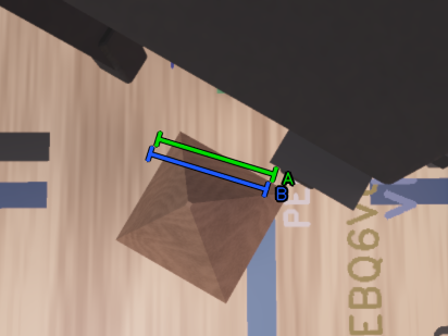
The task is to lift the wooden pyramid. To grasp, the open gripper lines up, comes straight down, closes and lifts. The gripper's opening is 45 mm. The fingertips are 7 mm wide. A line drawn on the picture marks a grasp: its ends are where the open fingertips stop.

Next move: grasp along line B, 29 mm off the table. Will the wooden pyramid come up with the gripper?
No
